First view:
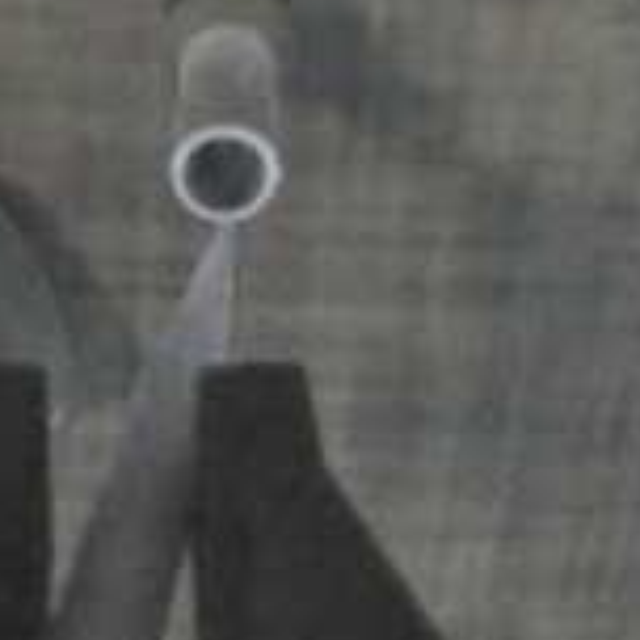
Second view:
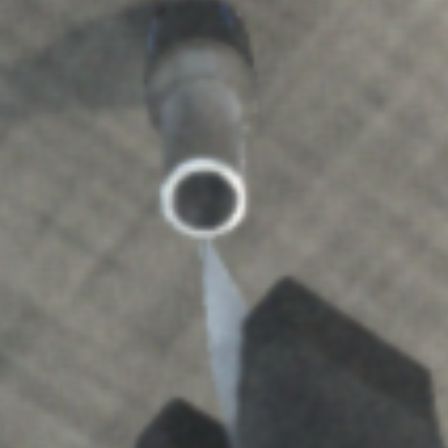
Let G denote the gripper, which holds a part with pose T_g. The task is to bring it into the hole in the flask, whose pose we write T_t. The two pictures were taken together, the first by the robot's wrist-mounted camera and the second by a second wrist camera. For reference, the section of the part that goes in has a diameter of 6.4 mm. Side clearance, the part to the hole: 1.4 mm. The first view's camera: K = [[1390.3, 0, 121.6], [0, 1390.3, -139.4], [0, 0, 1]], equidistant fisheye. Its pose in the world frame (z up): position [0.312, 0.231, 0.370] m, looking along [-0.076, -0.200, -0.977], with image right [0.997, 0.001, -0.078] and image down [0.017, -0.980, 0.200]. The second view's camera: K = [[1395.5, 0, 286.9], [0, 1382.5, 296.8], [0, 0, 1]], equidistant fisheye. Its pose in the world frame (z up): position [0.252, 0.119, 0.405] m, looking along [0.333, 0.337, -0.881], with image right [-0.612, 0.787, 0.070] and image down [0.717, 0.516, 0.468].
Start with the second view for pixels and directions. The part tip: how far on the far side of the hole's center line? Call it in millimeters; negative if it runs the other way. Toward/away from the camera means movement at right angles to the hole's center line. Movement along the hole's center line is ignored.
+0.7
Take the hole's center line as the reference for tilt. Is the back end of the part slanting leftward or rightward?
It slants rightward.
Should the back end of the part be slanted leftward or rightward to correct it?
It should be slanted leftward.
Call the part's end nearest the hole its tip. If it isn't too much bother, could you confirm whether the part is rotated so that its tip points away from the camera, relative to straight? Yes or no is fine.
Yes
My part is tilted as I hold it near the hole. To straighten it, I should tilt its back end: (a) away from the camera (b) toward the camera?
a
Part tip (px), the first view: (229, 222)
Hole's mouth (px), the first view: (224, 175)
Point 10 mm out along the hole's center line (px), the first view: (223, 215)
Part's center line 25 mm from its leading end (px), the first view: (196, 339)
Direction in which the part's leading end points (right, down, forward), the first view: [0.18, -0.16, 0.97]
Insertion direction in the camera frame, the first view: [0.08, -0.20, 0.98]
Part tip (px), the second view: (205, 243)
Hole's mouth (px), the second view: (204, 200)
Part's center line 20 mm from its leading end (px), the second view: (225, 306)
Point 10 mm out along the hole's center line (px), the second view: (206, 231)
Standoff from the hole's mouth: 12.2 mm
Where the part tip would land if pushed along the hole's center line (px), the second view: (204, 204)
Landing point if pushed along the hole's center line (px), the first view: (230, 172)
